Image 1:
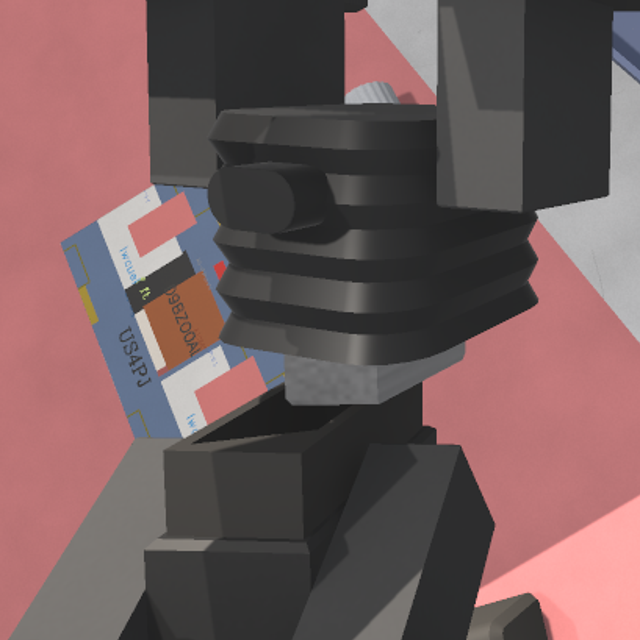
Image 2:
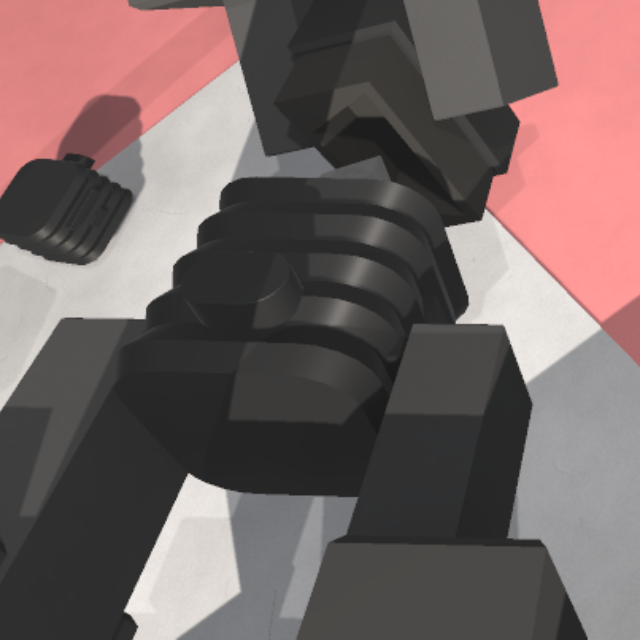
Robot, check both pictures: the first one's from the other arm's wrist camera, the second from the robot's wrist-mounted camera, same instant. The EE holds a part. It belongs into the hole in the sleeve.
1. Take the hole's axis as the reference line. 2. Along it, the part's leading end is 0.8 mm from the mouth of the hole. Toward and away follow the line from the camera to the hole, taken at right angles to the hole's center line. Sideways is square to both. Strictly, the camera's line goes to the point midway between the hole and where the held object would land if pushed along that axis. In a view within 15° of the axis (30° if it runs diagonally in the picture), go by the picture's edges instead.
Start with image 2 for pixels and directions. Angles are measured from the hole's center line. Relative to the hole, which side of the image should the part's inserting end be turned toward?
Left
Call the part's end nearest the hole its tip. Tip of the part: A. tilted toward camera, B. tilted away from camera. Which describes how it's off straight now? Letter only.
B
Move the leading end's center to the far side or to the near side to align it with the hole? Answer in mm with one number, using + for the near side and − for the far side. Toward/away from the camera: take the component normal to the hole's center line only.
10.9
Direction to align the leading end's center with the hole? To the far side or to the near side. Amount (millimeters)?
10.9 mm to the near side
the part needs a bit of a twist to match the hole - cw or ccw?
ccw
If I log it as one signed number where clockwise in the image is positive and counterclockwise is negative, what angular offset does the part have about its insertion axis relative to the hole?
16°
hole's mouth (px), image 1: (312, 400)
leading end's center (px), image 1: (394, 375)
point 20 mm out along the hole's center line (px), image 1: (308, 250)
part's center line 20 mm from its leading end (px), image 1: (390, 237)
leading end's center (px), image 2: (372, 210)
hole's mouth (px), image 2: (384, 166)
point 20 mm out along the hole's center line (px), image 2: (340, 279)
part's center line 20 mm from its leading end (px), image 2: (322, 319)
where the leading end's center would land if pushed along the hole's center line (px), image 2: (373, 206)
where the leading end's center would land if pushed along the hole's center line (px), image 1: (394, 381)
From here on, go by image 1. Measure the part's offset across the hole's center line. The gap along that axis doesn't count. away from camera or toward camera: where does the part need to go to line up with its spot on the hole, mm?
toward camera, 4.2 mm
